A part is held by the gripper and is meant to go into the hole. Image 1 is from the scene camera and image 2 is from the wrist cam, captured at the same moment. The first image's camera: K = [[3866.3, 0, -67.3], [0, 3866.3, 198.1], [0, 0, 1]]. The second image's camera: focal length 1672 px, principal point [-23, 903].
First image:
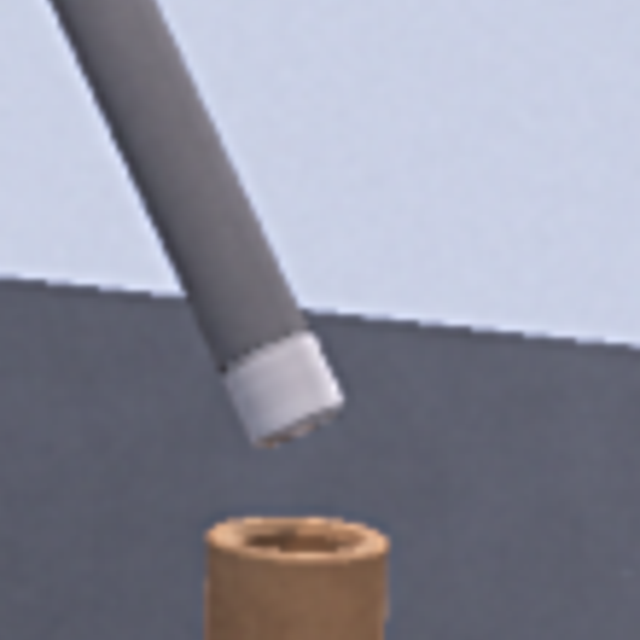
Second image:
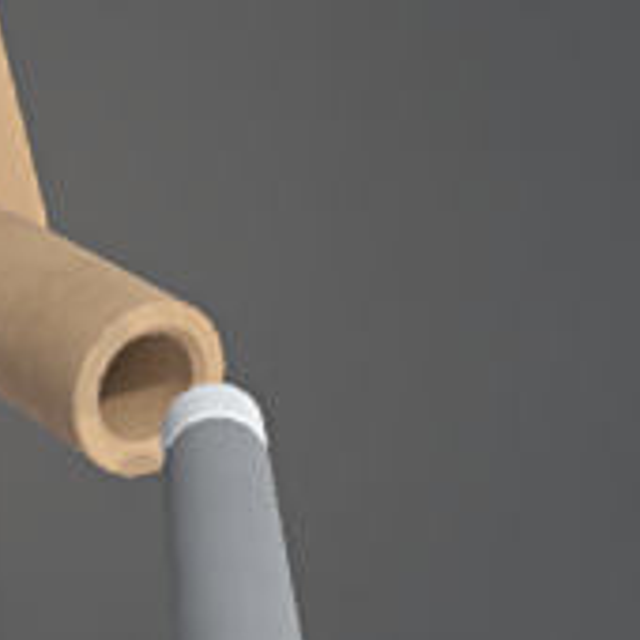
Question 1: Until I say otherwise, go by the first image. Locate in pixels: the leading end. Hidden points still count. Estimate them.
[302, 431]

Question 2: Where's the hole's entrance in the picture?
[297, 536]

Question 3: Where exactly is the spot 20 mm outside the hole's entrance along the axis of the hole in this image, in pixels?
[304, 361]

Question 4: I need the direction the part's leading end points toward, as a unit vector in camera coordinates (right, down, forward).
[0.41, 0.90, -0.16]

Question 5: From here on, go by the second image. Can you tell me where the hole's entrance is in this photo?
[151, 391]

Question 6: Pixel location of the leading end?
[210, 429]

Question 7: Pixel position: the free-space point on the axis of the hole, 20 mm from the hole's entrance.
[250, 453]

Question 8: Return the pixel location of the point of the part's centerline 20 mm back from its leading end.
[220, 507]

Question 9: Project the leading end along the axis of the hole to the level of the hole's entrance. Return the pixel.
[152, 393]

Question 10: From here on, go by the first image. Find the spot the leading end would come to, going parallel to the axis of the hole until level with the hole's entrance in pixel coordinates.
[298, 537]

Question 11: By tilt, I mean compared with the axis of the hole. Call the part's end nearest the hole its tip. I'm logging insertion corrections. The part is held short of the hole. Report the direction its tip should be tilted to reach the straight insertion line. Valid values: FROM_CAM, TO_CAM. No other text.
FROM_CAM

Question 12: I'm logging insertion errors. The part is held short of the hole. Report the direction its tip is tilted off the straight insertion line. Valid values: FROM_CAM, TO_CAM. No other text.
TO_CAM

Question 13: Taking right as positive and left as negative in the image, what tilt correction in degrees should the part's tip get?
-27°

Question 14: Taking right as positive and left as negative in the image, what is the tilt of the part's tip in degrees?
27°

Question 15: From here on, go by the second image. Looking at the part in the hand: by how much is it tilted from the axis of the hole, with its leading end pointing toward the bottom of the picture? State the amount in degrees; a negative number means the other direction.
-17

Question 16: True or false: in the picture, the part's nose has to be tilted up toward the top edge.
False
